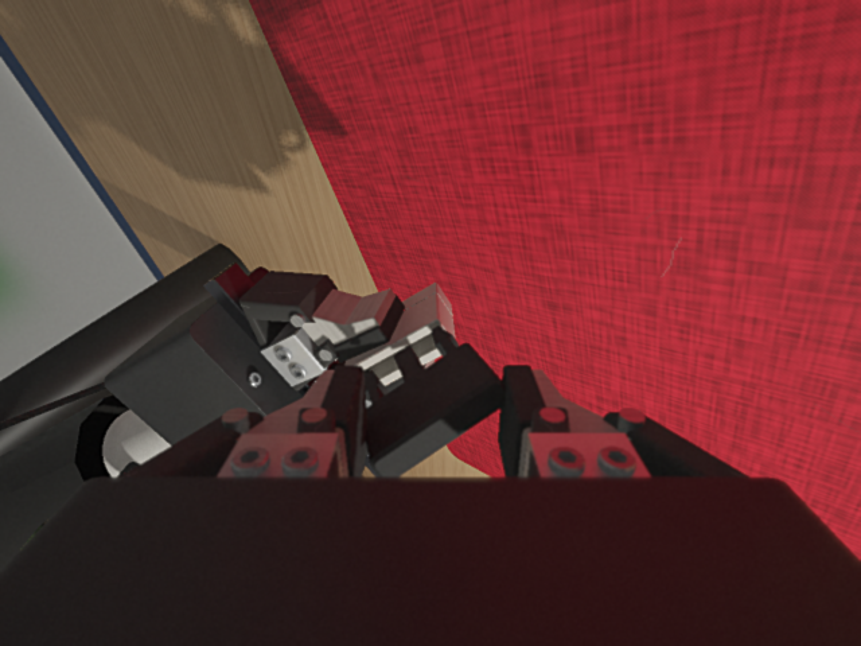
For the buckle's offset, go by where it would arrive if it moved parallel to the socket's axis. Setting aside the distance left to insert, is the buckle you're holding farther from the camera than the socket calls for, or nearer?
Nearer
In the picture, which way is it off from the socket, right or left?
right
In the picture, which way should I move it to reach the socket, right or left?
left
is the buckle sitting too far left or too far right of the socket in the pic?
too far right
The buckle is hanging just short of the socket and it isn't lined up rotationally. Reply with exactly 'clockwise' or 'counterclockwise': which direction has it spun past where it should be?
clockwise
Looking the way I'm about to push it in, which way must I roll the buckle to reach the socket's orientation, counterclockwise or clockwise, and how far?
Counterclockwise, 2°.
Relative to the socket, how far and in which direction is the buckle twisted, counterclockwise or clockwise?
It's twisted 2° clockwise.
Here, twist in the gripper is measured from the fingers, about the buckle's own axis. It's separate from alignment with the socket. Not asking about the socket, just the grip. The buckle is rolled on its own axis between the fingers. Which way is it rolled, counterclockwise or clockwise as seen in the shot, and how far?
Counterclockwise, 31°
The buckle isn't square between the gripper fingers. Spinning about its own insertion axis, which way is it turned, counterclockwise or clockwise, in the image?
counterclockwise
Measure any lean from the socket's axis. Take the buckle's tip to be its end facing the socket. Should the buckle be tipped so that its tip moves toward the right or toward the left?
Its tip should move toward the right.
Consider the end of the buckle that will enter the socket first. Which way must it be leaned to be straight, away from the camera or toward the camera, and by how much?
Toward the camera, 8°
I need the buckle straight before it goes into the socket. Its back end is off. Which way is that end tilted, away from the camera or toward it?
Toward the camera.
